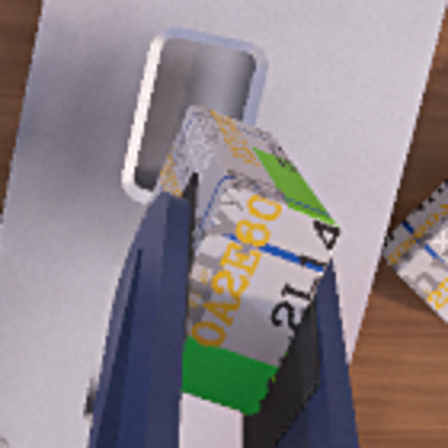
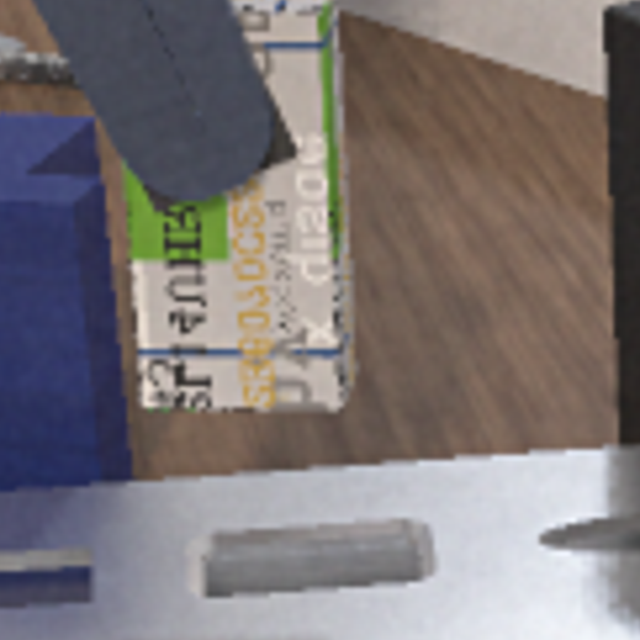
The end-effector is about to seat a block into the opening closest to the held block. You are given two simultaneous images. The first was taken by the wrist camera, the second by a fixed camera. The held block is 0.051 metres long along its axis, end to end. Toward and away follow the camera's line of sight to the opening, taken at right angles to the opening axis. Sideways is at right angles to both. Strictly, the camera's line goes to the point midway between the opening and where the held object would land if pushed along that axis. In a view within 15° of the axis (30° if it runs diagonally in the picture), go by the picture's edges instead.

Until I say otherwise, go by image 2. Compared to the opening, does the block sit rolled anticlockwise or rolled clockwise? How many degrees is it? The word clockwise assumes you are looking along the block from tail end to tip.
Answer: clockwise, 10°

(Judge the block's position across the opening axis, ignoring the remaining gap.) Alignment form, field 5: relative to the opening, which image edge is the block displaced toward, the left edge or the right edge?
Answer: Left edge

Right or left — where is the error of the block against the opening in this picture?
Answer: Left
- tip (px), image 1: x=202, y=192
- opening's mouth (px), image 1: x=195, y=123
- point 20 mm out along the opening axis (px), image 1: x=208, y=150
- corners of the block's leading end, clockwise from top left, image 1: x=190, y=101, x=276, y=136, x=213, y=280, x=129, y=249
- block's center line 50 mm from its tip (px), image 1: x=241, y=302
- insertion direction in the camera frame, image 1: [-0.19, -0.25, 0.95]
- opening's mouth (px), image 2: x=310, y=557
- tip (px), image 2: x=250, y=390
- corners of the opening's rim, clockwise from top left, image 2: x=200, y=539, x=414, y=523, x=423, y=575, x=203, y=592
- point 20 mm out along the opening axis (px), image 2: x=299, y=416
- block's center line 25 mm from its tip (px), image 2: x=238, y=202
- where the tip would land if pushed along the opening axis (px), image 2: x=264, y=560
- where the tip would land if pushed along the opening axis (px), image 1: x=186, y=155
